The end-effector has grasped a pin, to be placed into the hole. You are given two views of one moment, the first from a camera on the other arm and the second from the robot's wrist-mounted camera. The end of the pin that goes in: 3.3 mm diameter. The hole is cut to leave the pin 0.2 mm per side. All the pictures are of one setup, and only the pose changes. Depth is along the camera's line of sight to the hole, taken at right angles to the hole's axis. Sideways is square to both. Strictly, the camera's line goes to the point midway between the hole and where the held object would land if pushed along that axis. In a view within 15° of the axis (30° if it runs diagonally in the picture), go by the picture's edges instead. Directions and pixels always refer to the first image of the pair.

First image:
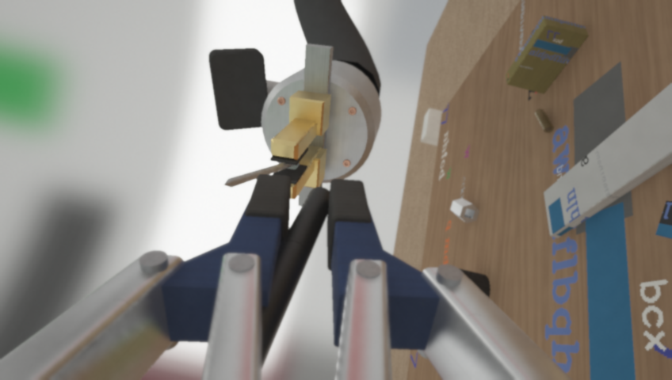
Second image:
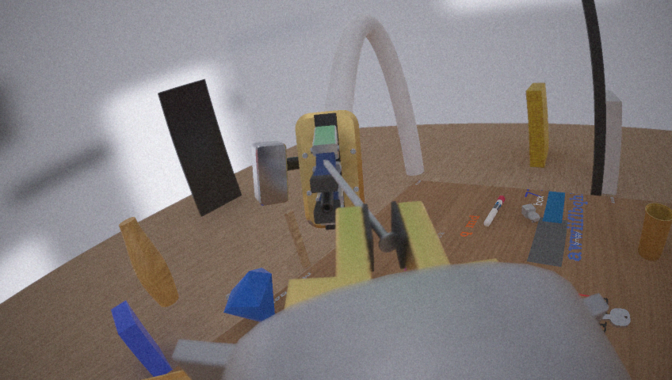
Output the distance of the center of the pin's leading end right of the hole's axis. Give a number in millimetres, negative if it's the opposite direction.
-25
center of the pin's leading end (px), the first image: [224, 184]
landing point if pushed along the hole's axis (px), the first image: [222, 186]

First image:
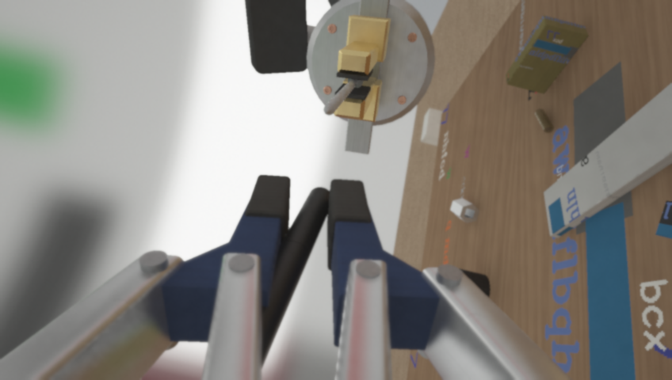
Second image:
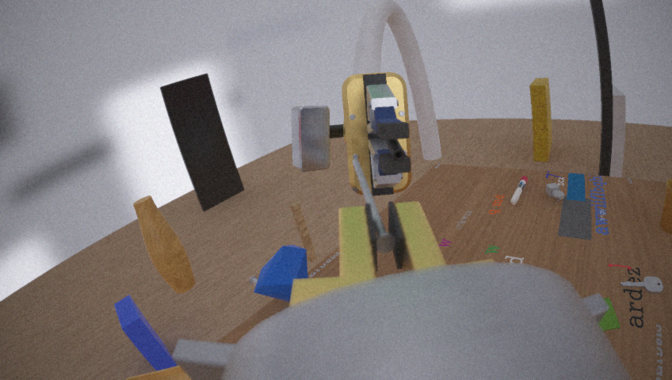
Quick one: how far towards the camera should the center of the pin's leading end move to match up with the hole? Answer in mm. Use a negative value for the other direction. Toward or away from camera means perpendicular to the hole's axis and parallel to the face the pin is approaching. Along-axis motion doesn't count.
-23
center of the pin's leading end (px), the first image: [325, 113]
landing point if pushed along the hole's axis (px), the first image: [324, 114]
